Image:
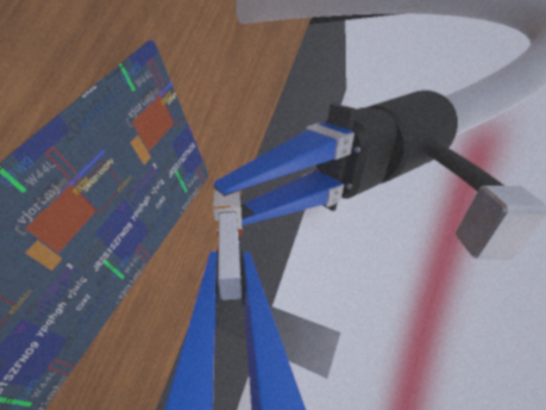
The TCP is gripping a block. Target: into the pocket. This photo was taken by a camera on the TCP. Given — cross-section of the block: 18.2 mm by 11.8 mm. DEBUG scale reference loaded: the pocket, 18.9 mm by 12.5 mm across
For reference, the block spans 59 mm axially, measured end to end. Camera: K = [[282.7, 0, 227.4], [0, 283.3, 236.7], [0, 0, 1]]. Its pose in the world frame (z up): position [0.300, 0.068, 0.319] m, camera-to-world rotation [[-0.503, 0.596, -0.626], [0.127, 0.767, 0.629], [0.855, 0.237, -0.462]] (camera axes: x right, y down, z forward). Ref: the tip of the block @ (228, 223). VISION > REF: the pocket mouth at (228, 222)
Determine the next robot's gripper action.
It's lined up and straight, so guide it straight in.
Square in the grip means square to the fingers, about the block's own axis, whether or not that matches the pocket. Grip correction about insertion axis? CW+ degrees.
+6°
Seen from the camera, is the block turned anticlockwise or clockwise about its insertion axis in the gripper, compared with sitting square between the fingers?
Anticlockwise
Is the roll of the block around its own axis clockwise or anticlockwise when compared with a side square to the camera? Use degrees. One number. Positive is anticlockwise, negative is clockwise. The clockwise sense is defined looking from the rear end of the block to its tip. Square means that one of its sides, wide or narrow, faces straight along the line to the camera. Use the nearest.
3
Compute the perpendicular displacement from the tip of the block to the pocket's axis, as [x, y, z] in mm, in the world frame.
[0.0, -0.1, 0.0]
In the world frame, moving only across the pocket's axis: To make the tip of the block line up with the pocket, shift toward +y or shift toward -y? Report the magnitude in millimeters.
-y, 0.1 mm
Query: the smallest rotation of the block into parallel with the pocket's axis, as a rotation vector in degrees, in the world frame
[0, 0, 0]
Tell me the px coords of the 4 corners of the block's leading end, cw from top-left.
(219, 213), (235, 212), (236, 232), (222, 233)
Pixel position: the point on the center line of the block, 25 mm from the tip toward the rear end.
(229, 246)
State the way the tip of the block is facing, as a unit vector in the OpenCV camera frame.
[-0.01, -0.63, 0.77]
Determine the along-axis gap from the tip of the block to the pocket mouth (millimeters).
0.2 mm
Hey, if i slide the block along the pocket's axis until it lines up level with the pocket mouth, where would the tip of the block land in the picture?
(228, 222)
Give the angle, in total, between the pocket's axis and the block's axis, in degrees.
0 deg
